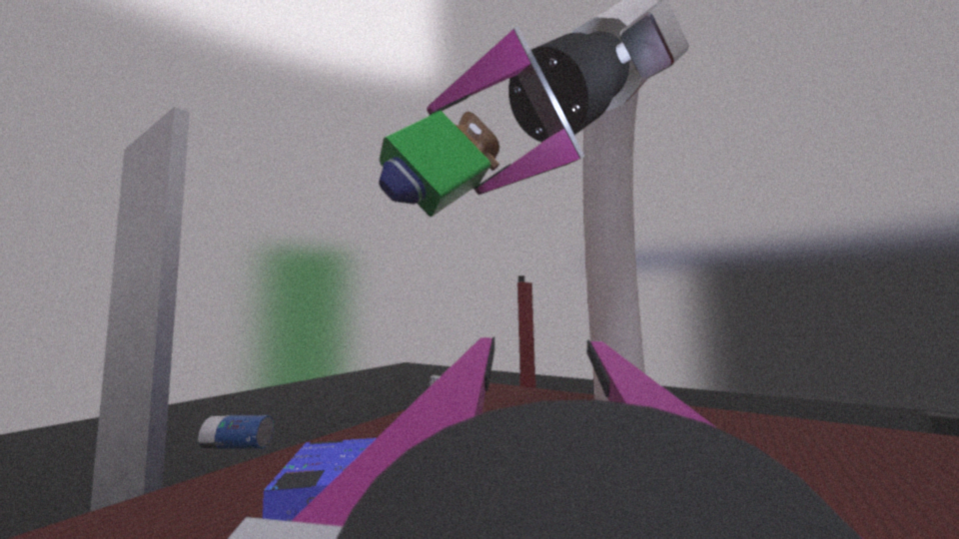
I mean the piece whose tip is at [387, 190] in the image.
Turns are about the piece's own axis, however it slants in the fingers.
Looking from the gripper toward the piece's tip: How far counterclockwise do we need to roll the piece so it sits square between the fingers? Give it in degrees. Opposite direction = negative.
20
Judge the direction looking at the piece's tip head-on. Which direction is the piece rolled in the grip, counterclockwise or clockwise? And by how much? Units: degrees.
Counterclockwise, 20 degrees
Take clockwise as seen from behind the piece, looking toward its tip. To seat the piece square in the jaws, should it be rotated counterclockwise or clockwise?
Counterclockwise
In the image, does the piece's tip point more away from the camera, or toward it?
Toward
